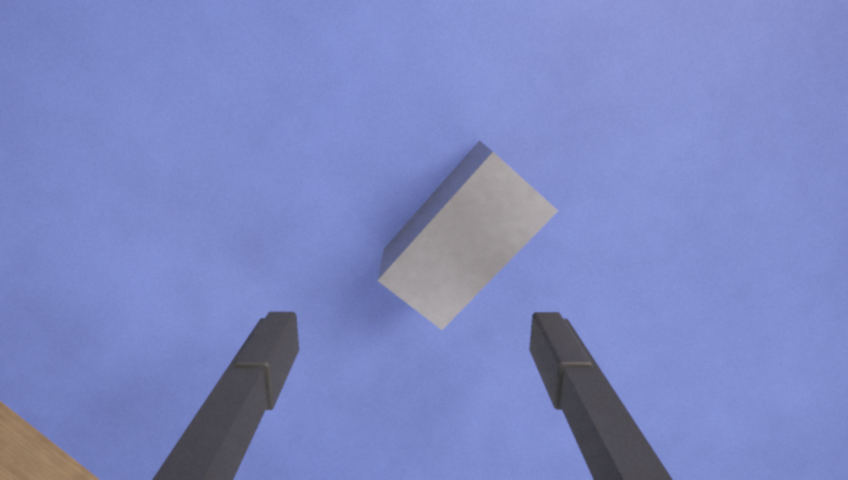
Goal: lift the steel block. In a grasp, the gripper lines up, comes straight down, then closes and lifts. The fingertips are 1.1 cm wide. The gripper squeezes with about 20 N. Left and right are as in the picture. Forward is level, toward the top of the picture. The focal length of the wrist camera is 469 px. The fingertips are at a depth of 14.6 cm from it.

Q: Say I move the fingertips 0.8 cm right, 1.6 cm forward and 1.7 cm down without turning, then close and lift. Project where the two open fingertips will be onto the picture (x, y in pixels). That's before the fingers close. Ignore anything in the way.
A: [329, 264] and [544, 265]

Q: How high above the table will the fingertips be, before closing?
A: 0.8 cm

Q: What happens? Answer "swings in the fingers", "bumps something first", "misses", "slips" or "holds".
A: holds

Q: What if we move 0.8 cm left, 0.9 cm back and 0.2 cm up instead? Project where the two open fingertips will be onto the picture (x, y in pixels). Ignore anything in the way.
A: [272, 361] and [503, 361]

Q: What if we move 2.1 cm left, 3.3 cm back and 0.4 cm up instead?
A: [238, 430] and [461, 429]

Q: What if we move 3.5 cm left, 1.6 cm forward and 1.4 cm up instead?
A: [152, 306] and [419, 307]

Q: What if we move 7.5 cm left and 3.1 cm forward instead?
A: [25, 238] and [278, 239]
